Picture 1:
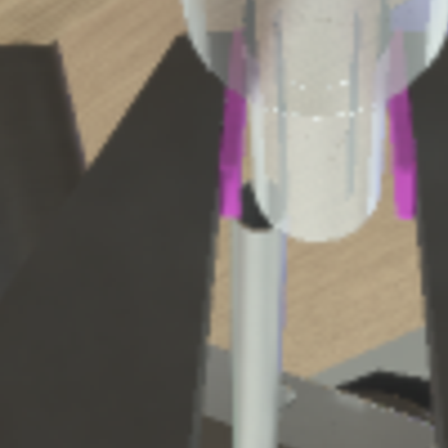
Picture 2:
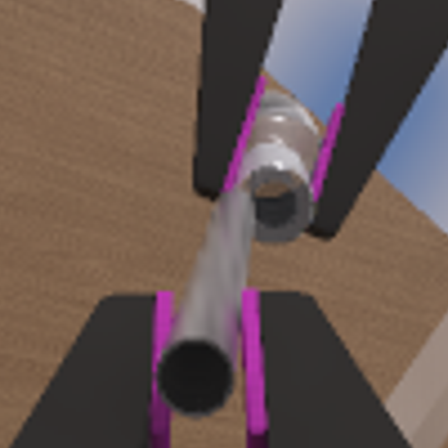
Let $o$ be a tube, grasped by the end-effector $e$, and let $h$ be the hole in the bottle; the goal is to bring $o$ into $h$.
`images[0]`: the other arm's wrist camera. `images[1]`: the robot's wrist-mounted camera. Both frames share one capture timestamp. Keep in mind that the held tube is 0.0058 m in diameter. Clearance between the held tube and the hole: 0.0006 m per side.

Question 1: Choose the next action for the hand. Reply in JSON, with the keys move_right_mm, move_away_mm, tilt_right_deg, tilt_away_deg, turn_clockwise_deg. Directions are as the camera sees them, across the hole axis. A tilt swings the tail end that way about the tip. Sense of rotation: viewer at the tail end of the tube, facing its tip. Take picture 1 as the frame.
{"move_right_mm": 5.6, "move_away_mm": -1.7, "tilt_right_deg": 2, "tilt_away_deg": 2, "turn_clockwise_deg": 0}

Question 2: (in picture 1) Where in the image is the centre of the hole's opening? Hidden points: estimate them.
(317, 181)

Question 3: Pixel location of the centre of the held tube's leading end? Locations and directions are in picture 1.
(259, 204)

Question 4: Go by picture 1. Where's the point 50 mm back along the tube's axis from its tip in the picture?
(256, 387)

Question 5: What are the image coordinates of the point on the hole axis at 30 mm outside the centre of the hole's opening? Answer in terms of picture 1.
(317, 299)

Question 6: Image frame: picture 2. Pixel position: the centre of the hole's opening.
(274, 204)

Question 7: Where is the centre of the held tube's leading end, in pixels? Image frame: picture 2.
(234, 209)

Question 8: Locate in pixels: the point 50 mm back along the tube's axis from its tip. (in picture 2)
(224, 252)

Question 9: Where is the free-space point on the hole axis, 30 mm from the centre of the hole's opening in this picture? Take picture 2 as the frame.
(279, 236)

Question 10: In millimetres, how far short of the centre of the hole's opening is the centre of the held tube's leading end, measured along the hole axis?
8.8 mm

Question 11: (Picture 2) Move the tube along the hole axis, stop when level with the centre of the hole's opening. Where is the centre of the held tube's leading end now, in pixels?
(235, 201)

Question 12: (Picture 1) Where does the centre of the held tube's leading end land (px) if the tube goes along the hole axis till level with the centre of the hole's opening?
(257, 166)

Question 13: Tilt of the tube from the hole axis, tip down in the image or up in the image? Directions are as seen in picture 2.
Down

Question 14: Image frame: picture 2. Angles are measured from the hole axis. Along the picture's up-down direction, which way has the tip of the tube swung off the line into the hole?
Downward
